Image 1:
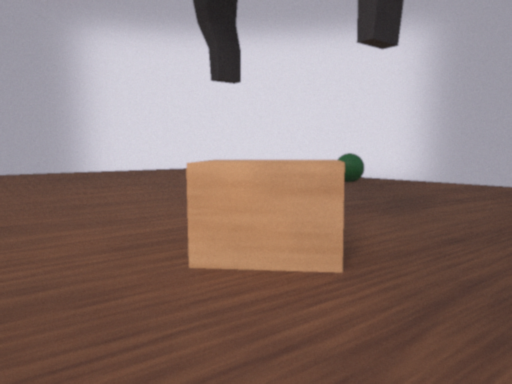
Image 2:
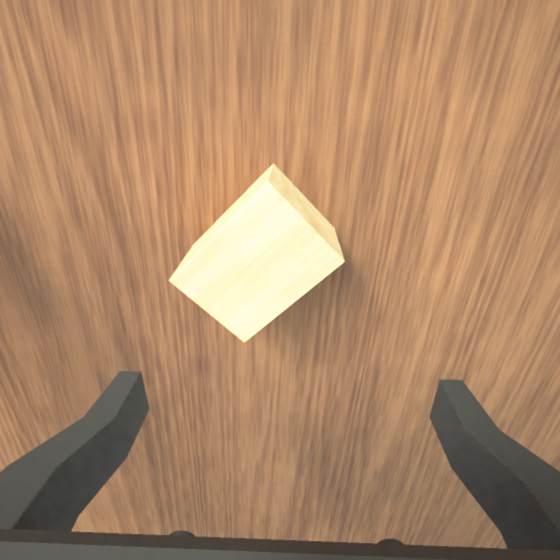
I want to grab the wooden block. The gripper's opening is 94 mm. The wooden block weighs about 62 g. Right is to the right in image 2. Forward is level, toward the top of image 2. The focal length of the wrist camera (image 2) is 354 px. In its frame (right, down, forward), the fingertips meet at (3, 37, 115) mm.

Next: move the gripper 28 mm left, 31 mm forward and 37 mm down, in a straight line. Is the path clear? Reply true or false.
true
